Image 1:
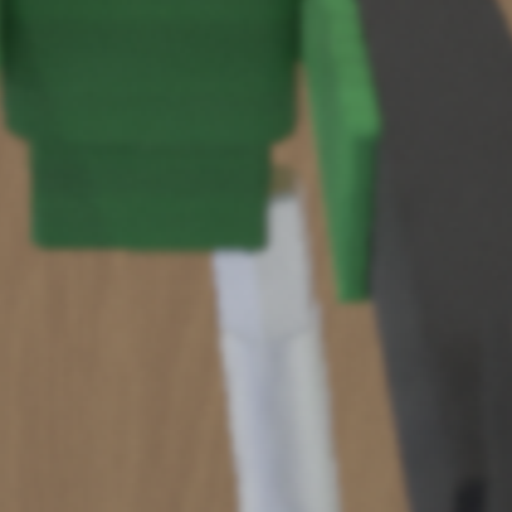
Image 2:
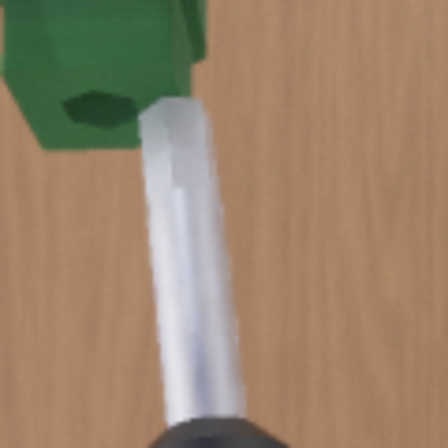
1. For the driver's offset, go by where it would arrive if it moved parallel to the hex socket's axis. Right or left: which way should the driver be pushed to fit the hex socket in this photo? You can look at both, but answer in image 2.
It should be pushed to the left.

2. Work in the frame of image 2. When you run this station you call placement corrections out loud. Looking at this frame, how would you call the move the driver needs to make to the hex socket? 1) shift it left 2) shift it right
1

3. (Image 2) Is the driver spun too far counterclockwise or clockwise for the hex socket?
Counterclockwise

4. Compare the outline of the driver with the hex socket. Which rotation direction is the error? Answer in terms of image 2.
Counterclockwise

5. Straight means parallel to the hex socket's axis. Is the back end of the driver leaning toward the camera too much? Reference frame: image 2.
Yes

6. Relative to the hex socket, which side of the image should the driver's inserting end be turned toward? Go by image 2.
Right

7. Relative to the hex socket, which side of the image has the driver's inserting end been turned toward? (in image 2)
Left

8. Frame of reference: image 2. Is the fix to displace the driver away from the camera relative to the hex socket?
Yes
